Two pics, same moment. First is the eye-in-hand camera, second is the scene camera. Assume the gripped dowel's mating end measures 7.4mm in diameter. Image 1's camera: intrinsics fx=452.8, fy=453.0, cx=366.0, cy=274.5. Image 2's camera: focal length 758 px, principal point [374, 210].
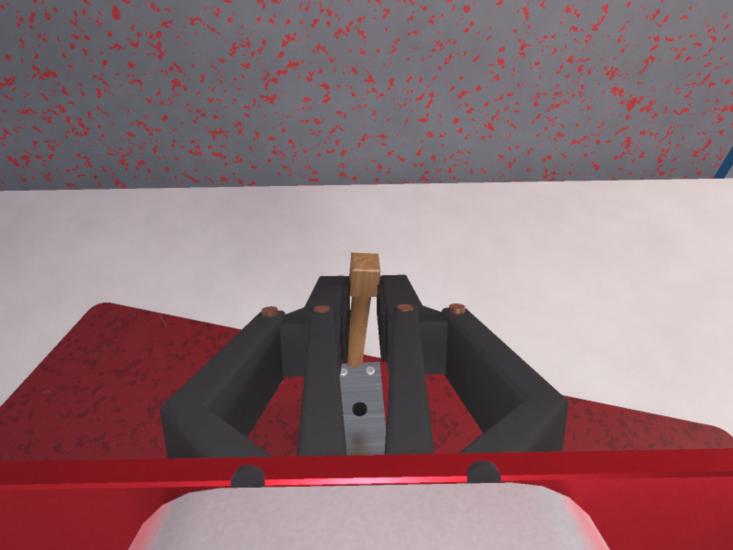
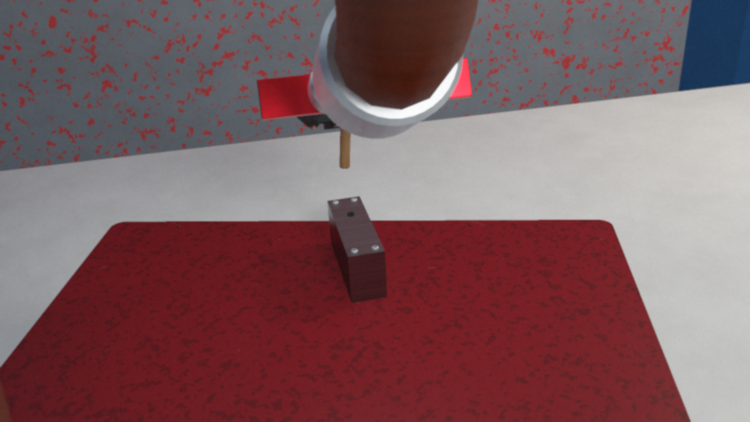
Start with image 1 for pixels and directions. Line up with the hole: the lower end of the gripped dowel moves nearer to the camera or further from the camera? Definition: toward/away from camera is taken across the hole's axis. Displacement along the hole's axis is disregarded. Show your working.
Image 1: lower end at [353, 361], hole at [359, 409]
Image 2: lower end at [344, 167], hole at [351, 214]
Let g be the gap along the axis, d the offset away from image 1's camera, and s the offset to the right in image 1
s ≈ -1.8 mm
In image 1 it looks 20.2 mm out along the axis: 0.49 g + 0.87 d + 0.01 s = 20.2
In image 2 it looks 33.9 mm out along the axis: 0.88 g + 0.47 d + 0.07 s = 33.9
Solving: g = 37.5 mm, d = 2.1 mm
Answer: Nearer
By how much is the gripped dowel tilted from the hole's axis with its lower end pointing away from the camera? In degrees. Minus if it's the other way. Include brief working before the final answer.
If it were straight, the gripped dowel would be seen about 35° from end-on
It's seen about 38° from end-on
Its top leans 38 - 35 = 3° further from the camera, so its lower end points nearer to the camera
Answer: -3
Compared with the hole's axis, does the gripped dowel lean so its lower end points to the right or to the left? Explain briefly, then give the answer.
Lower end at [353, 361]
50 mm back along its center line: [363, 277]
If it were straight, that would be at [350, 281]
The difference has a component of 13.5 px to the right
At about 2.75 px/mm, that's 13.5 / 2.75 = 4.9 mm
Its top leans asin(4.9 / 50) = 6° that way, so its lower end points to the left
Answer: Left
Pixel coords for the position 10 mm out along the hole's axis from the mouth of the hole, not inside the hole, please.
[359, 398]
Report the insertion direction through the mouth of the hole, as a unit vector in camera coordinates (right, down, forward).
[0.01, 0.72, 0.70]
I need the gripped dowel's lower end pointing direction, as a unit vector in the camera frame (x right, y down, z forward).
[-0.09, 0.74, 0.66]
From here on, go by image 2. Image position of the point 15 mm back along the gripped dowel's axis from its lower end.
[345, 147]
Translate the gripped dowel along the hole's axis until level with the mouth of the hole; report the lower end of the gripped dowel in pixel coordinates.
[348, 213]
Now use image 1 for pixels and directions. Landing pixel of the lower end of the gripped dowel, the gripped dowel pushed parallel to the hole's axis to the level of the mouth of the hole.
[355, 405]
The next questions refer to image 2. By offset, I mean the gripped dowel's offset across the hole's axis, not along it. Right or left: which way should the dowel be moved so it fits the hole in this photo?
right
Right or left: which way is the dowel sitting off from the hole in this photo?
left
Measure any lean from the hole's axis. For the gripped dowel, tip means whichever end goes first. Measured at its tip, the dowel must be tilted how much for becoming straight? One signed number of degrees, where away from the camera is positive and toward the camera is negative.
+3°
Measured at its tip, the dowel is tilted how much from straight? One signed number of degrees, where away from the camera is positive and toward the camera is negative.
-3°
